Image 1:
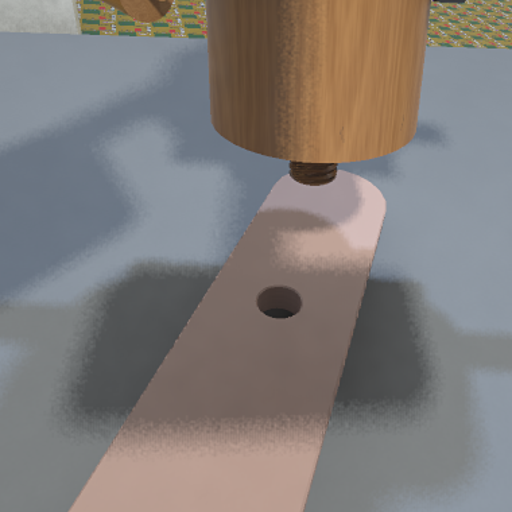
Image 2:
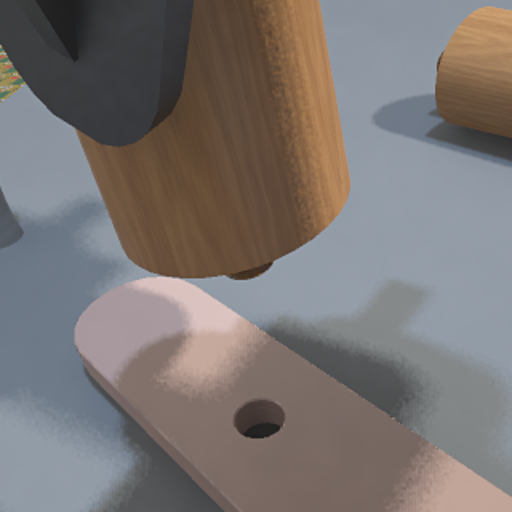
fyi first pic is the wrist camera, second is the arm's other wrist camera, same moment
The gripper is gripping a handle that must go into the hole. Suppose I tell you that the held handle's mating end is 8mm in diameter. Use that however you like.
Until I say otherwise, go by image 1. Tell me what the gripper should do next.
Tilt the handle's top 4 degrees right and 3 degrees towards the camera, pivoting on its lower end. Move the handle 0.37 cm left. Then push it straight in.
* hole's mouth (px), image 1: [279, 301]
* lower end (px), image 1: [313, 175]
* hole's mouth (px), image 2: [259, 417]
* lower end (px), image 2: [248, 264]
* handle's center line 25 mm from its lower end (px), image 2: [199, 90]
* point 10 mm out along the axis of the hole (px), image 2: [251, 377]
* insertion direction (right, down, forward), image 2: [0.17, 0.69, 0.70]
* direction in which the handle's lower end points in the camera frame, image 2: [0.25, 0.67, 0.70]
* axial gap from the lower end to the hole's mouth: 3.02 cm
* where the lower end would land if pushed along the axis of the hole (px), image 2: [273, 404]
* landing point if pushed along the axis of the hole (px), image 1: [298, 303]
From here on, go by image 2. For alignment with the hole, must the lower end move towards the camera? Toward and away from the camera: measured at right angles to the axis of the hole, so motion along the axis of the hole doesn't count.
yes
